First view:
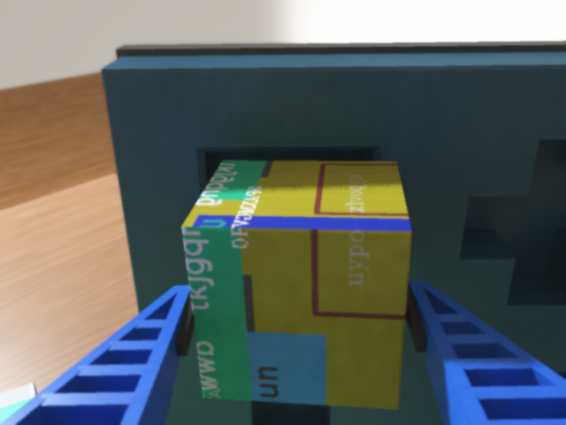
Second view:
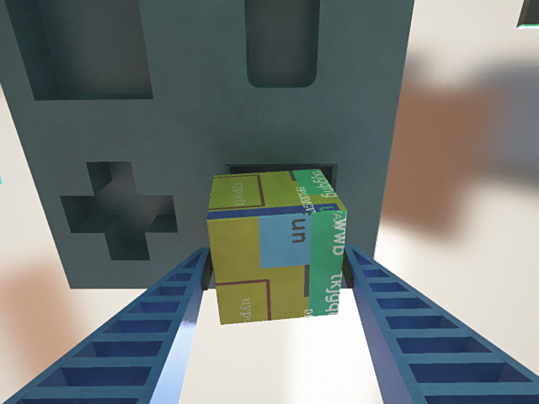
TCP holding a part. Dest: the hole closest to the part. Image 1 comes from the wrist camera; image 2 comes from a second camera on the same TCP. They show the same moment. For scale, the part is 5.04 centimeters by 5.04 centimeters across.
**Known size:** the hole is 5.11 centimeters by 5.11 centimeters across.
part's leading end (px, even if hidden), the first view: [309, 237]
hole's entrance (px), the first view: [289, 229]
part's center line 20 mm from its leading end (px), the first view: [304, 270]
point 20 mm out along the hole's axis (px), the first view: [289, 261]
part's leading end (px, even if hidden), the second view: [268, 218]
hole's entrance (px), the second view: [280, 214]
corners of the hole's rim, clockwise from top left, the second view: [228, 168], [333, 167], [326, 254], [234, 254]
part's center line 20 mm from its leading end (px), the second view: [272, 239]
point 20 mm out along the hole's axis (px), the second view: [281, 233]
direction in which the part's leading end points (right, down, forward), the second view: [-0.08, -0.43, 0.90]
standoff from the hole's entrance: 4.8 mm
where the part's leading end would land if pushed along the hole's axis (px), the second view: [268, 213]
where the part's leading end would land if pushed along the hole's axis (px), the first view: [308, 229]

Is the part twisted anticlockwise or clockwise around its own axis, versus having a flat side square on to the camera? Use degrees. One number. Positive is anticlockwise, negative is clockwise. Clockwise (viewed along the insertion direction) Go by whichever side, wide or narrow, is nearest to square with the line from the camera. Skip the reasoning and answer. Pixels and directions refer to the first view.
+8

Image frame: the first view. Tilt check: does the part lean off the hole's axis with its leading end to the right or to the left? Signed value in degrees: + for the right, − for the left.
+6

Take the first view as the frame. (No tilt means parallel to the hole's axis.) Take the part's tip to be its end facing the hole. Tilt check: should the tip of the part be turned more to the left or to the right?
left

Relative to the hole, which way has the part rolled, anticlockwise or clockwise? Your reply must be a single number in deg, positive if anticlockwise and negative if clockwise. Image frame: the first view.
+1

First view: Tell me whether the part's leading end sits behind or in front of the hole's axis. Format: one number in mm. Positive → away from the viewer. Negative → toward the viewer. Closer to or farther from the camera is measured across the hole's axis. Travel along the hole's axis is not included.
+0.3

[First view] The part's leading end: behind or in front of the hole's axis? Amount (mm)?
0.3 mm behind

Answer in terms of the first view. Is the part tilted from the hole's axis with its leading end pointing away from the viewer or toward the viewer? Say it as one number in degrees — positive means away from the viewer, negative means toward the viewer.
0
